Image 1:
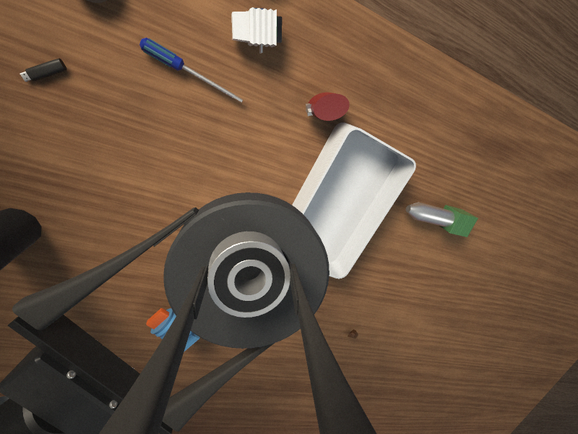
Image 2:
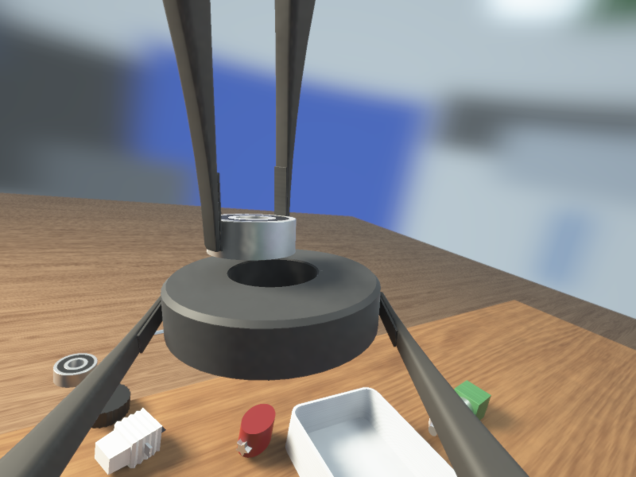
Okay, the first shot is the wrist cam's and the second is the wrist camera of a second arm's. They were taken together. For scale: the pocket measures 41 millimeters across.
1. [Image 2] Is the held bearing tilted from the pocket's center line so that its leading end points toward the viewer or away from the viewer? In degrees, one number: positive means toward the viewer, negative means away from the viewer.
+4
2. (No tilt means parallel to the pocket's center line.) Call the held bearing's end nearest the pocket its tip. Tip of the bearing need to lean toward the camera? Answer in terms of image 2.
No
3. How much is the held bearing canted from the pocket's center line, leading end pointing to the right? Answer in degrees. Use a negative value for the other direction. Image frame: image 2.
-1
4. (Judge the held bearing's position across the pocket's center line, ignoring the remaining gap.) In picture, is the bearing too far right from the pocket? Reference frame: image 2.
No
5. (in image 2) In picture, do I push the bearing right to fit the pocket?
Yes
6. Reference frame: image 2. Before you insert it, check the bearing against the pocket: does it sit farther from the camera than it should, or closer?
Farther
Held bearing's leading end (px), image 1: (247, 267)
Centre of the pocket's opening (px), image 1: (255, 275)
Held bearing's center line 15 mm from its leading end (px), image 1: (250, 280)
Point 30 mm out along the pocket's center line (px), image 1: (257, 305)
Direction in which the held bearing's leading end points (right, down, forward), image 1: [-0.21, -0.24, 0.95]
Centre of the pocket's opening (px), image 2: (273, 270)
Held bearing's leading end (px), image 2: (252, 251)
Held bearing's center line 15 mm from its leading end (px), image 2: (252, 219)
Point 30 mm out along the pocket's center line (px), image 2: (273, 207)
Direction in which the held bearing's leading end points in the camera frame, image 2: [-0.04, 0.99, 0.13]
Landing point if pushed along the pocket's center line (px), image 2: (252, 269)
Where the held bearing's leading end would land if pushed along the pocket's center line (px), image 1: (247, 260)
